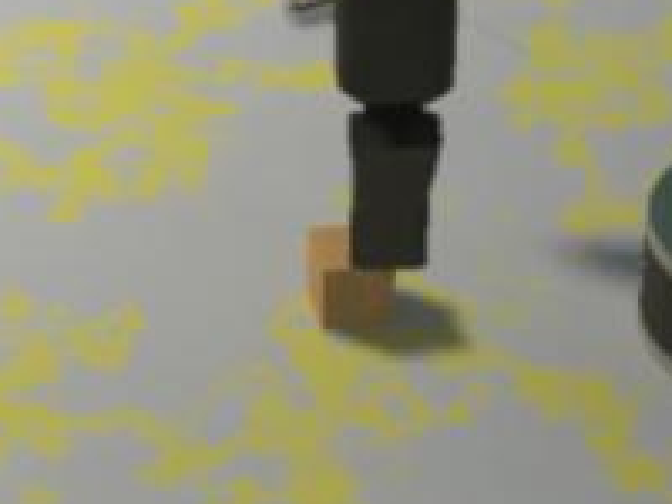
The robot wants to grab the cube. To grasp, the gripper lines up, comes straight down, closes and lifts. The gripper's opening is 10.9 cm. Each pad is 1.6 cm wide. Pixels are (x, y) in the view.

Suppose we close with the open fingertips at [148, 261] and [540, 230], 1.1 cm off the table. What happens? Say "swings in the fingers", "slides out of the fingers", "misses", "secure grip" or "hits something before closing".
secure grip
